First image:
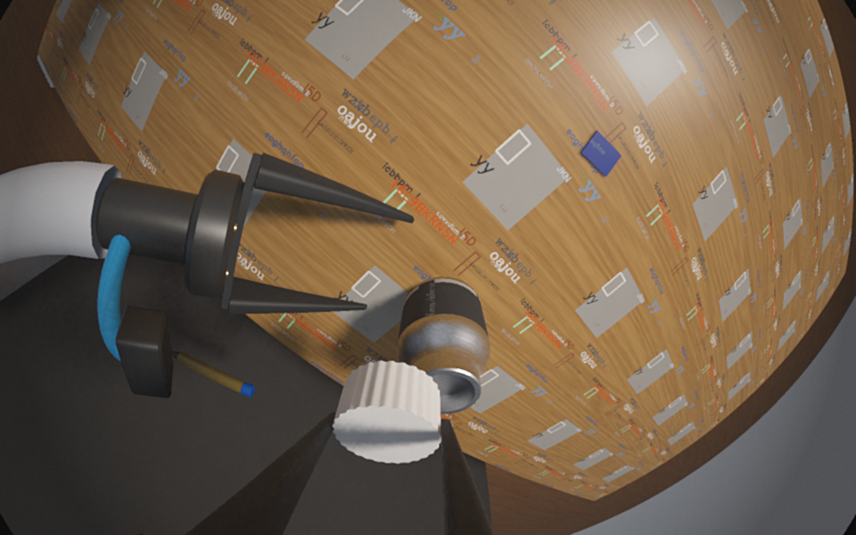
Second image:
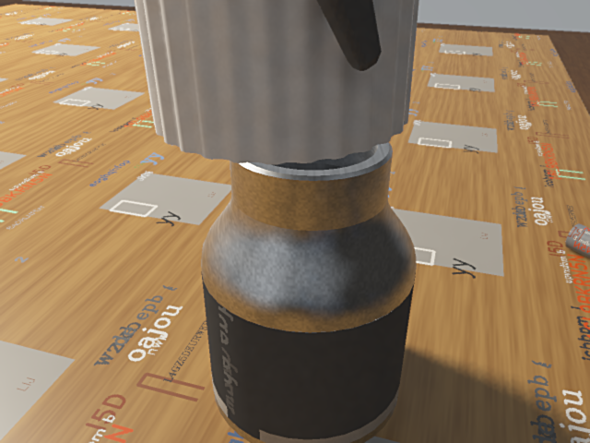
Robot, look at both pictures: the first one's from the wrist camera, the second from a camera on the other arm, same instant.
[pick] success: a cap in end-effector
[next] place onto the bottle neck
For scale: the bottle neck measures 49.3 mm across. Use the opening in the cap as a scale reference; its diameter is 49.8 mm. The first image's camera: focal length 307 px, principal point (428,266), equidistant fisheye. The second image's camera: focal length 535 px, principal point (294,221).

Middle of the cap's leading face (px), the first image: (391,395)
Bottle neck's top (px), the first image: (445,394)
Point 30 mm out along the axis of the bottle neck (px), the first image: (446,431)
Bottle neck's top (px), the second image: (310,142)
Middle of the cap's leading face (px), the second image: (281,113)
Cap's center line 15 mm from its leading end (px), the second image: (279,42)
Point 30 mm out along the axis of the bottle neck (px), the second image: (312,39)
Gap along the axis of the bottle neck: 22.4 mm
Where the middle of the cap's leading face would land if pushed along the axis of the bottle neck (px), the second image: (282,204)
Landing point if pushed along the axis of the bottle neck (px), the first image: (395,367)
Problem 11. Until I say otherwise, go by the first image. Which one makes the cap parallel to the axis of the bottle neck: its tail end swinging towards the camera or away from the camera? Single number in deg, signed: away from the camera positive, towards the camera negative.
+1
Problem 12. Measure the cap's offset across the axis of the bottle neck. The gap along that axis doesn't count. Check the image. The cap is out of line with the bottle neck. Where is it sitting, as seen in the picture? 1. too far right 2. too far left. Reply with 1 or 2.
2
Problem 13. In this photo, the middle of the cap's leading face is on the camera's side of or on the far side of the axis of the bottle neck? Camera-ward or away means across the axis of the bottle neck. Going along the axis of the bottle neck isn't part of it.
Camera's side
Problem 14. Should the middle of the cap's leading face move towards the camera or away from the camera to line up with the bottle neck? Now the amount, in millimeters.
24.0 mm away
